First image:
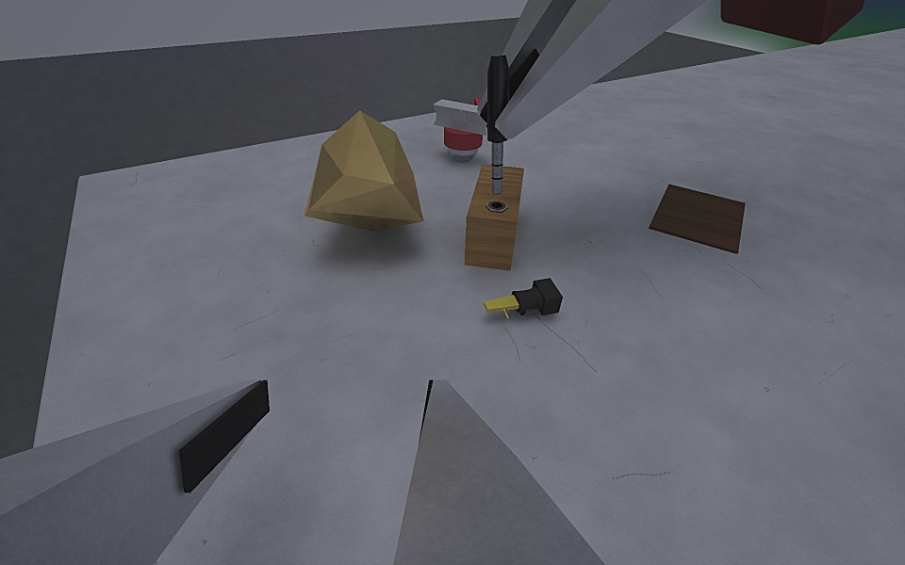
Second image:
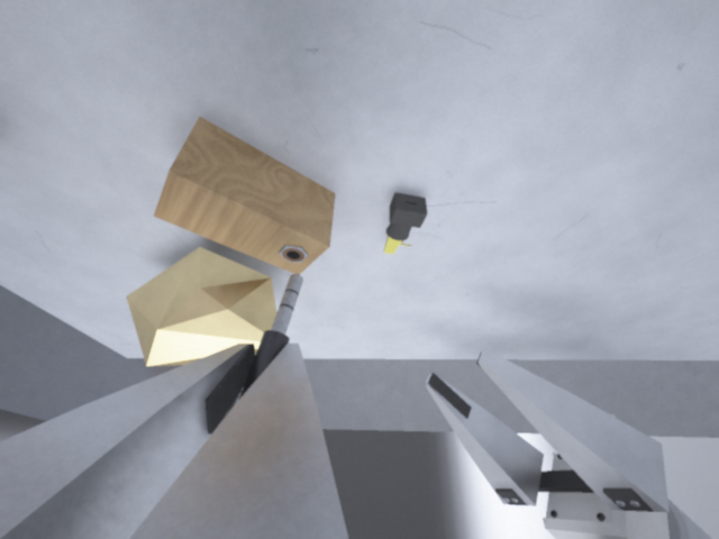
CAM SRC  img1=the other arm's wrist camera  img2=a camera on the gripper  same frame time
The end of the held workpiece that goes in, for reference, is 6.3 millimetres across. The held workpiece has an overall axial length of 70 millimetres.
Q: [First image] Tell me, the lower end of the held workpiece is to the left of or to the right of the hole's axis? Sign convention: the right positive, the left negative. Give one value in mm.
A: -0.7
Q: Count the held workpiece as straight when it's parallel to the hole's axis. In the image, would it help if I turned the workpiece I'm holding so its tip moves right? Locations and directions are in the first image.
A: No
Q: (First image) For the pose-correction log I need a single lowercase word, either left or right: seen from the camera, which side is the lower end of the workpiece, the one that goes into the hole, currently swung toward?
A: right
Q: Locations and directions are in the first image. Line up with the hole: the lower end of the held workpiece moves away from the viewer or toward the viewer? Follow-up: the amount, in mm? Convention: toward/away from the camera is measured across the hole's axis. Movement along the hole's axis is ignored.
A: Away, 4.0 mm
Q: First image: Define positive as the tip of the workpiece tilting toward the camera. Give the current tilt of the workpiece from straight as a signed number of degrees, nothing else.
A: 7.1
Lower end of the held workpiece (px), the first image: (496, 193)
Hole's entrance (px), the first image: (497, 205)
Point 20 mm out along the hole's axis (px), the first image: (500, 174)
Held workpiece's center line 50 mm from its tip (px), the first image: (498, 99)
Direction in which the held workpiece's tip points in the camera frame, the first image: [0.04, 0.83, 0.56]
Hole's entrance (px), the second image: (293, 255)
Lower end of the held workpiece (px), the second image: (297, 276)
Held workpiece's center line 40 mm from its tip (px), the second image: (268, 359)
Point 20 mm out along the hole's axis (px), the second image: (286, 291)
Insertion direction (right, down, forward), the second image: [0.03, -0.81, 0.58]
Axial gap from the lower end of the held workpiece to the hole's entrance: 10.1 mm
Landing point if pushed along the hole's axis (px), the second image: (300, 258)
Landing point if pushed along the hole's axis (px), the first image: (495, 208)
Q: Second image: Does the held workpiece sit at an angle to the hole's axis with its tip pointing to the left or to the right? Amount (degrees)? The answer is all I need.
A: Right, 8.1°
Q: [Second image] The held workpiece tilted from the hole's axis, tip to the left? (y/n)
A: No
